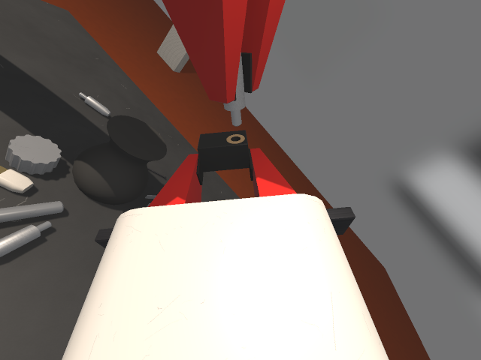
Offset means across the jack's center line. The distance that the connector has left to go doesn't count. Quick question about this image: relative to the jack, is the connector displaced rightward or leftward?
It's displaced rightward.
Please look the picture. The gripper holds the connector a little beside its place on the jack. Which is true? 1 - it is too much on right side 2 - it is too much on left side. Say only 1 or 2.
1
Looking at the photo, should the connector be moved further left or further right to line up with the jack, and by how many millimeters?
Further left, 2 mm
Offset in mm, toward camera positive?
-3 mm
